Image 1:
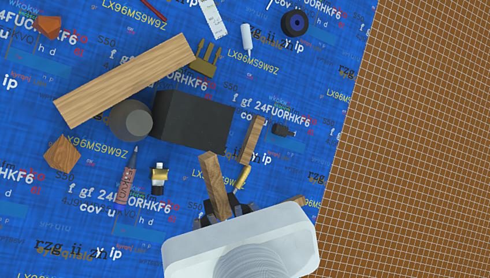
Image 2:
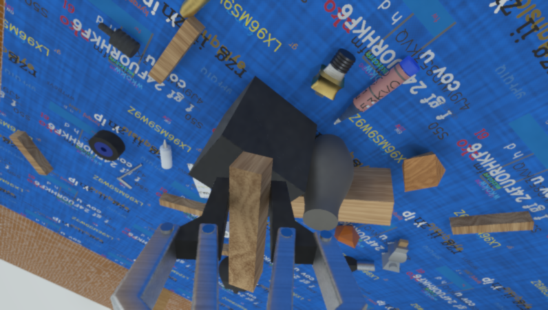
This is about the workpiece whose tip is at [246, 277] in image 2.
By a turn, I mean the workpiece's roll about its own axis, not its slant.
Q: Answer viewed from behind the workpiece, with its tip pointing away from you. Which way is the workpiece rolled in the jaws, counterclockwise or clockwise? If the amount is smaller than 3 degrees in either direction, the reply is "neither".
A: Clockwise
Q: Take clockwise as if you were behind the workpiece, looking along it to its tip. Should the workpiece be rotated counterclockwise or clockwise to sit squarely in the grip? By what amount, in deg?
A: Counterclockwise, 20 degrees
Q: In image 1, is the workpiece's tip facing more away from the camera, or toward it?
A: Toward
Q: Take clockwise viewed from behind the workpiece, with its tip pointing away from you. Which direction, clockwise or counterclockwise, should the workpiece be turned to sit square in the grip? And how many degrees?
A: Counterclockwise, 20 degrees
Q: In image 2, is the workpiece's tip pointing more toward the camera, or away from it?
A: Away
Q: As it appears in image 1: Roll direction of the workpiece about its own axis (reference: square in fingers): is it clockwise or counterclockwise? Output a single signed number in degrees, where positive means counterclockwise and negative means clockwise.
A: +20
